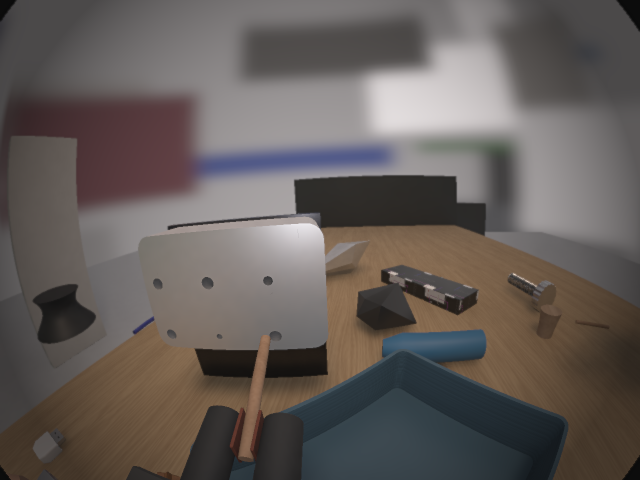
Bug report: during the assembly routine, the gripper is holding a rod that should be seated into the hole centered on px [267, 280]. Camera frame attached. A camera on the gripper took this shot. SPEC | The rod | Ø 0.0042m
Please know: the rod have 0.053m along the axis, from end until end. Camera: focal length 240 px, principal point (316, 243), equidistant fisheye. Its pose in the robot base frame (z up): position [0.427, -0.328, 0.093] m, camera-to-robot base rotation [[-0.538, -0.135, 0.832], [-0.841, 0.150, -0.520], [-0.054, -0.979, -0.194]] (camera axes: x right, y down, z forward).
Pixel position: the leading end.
(265, 338)
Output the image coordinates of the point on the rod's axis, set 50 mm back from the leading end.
(246, 451)
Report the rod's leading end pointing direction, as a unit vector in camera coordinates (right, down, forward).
[-0.05, -0.32, 0.95]
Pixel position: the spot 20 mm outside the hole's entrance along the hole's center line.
(261, 297)
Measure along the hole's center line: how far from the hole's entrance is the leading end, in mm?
24 mm
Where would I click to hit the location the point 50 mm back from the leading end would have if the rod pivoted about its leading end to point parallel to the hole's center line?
(244, 440)
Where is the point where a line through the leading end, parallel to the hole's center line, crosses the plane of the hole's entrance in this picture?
(271, 312)
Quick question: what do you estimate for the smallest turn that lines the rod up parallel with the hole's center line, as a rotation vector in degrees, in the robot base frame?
[4, 7, 1]
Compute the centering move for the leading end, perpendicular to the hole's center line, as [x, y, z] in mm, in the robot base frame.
[0.0, -0.1, 17.2]
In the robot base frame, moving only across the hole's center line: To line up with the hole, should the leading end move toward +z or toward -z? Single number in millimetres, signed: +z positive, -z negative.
17
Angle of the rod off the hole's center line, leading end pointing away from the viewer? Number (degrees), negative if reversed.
-8
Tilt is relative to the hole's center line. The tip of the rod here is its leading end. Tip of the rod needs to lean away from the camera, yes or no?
Yes
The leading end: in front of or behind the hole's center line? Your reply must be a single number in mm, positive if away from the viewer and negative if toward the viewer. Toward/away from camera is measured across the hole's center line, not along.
16
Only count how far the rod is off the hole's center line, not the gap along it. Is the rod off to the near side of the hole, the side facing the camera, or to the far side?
far
